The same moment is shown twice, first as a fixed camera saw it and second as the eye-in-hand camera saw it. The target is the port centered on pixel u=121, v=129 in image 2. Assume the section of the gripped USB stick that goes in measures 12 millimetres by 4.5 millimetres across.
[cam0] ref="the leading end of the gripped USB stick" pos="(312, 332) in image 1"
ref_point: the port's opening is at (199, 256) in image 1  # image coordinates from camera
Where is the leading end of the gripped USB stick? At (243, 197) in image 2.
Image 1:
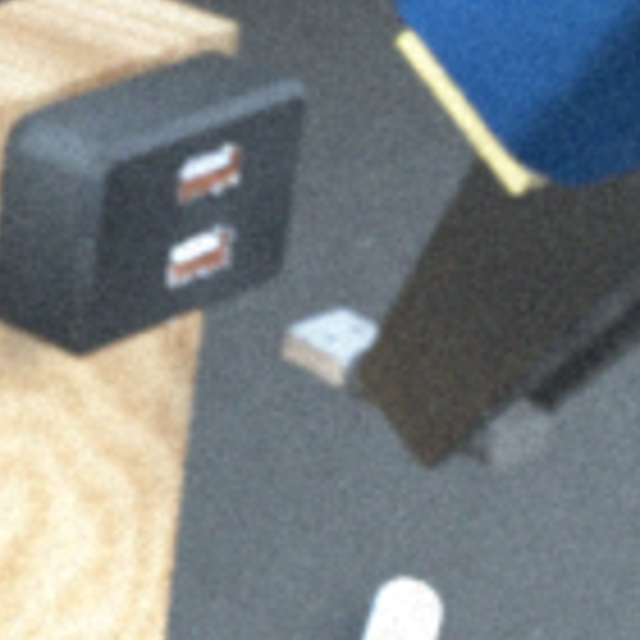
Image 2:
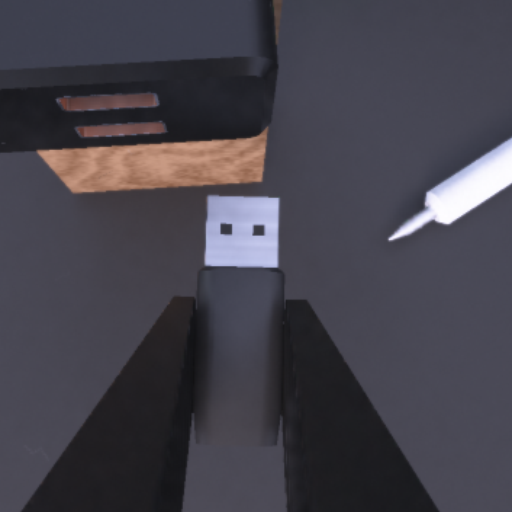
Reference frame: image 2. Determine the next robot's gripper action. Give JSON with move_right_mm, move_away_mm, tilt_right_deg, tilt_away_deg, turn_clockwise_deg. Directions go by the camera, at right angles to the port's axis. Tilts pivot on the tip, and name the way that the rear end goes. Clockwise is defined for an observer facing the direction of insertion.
{"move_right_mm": -18.8, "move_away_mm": -13.3, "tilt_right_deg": 5, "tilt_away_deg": -1, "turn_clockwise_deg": 0}
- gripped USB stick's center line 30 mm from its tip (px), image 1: (468, 414)
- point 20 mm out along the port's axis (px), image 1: (311, 303)
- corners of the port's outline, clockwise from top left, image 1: (173, 250), (229, 228), (225, 261), (169, 283)
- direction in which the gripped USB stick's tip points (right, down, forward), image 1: [-0.62, -0.37, 0.69]
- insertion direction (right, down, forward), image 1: [-0.69, -0.33, 0.64]
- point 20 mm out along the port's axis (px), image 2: (125, 260)
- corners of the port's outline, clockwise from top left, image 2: (76, 127), (161, 122), (164, 132), (82, 136)
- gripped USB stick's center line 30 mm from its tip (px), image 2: (238, 382)
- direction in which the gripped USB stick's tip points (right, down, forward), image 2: [0.03, -0.98, 0.20]
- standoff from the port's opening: 0.9 cm
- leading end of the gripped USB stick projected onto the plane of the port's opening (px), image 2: (240, 148)
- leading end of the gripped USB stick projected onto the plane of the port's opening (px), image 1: (265, 312)
